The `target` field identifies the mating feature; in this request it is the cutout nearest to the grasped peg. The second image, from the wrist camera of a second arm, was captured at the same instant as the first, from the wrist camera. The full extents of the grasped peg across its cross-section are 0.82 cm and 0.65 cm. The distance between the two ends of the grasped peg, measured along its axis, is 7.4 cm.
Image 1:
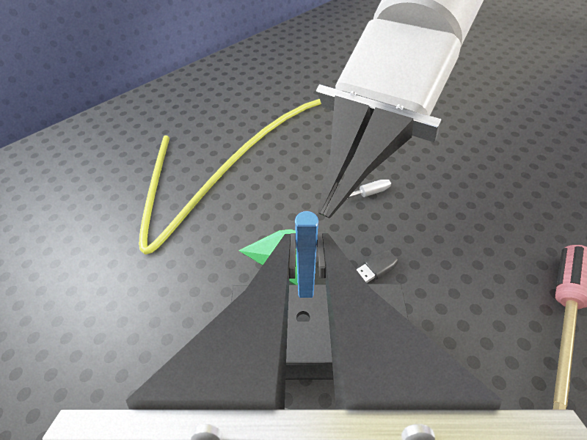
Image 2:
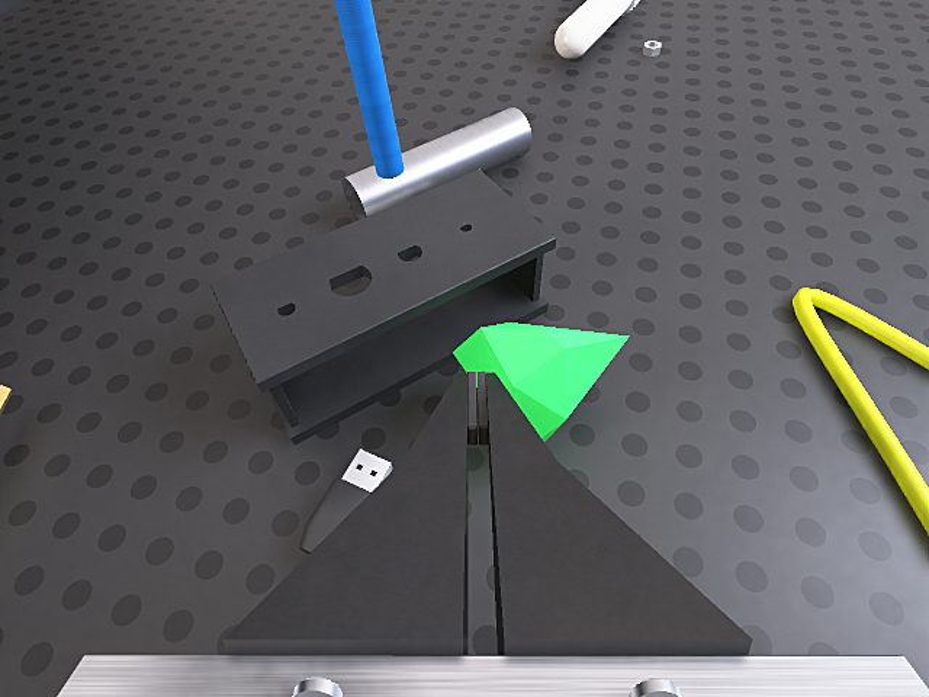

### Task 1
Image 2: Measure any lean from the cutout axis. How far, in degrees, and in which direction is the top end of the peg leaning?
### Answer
3° to the left
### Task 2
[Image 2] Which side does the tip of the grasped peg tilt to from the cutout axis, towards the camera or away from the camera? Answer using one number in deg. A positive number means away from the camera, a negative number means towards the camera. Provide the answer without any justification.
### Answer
-5
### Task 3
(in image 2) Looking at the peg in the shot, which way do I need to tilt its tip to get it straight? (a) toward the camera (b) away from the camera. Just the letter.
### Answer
b
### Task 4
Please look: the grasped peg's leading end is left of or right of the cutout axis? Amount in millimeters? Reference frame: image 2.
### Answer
1.9 mm left
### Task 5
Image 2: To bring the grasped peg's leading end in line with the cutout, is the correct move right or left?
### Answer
right
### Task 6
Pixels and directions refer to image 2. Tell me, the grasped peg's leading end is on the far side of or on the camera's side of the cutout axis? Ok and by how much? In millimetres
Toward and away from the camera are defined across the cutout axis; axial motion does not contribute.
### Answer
0.6 mm to the camera's side
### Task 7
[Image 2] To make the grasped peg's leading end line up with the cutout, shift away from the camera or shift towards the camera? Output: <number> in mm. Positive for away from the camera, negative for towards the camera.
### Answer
0.6
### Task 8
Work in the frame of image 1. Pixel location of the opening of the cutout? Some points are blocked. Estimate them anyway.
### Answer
(303, 317)
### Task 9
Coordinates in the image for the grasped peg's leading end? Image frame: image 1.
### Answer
(305, 293)
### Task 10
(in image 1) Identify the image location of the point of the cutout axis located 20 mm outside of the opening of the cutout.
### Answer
(302, 303)
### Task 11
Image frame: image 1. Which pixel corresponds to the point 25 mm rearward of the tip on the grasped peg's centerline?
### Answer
(306, 275)
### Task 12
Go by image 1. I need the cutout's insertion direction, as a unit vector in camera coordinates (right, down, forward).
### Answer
[0.04, 0.61, 0.79]
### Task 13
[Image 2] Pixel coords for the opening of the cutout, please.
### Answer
(410, 252)
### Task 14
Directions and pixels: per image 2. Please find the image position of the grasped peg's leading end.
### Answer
(390, 172)
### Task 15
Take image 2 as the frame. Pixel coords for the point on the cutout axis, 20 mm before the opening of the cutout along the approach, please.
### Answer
(402, 205)
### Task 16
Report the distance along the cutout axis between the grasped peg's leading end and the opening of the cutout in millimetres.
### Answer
33.1 mm
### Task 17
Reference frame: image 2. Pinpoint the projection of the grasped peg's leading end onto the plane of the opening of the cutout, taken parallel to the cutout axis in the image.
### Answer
(404, 255)
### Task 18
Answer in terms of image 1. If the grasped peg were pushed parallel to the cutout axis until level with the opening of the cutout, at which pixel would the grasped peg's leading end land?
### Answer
(306, 317)
